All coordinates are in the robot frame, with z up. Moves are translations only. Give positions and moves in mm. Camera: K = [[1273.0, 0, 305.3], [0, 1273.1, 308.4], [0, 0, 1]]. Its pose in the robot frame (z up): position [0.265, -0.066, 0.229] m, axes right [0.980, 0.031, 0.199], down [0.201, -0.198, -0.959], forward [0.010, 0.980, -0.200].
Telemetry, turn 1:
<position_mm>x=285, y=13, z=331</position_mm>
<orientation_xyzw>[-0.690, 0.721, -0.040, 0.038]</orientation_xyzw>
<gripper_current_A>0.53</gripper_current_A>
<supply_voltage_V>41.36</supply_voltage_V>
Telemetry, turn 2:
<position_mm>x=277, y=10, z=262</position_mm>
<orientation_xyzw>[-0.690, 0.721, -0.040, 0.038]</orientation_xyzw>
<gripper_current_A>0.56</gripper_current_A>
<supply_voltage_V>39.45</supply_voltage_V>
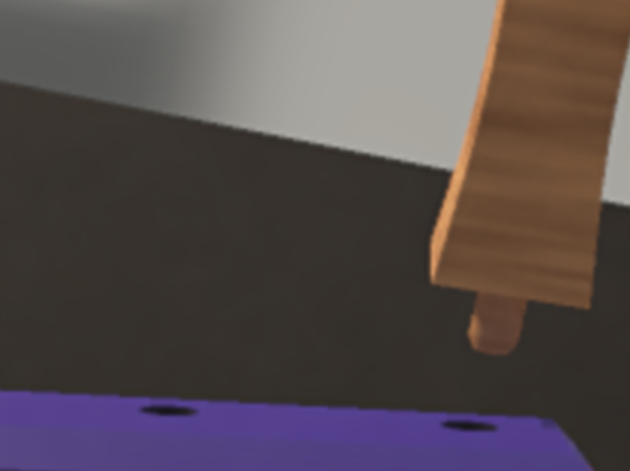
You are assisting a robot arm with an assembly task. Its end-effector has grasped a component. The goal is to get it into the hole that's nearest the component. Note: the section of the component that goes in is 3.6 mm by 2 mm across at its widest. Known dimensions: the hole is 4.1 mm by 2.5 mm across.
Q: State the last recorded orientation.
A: [-0.690, 0.721, -0.040, 0.038]

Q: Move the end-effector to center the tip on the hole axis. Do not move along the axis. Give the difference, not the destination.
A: x=-2, y=-6, z=0
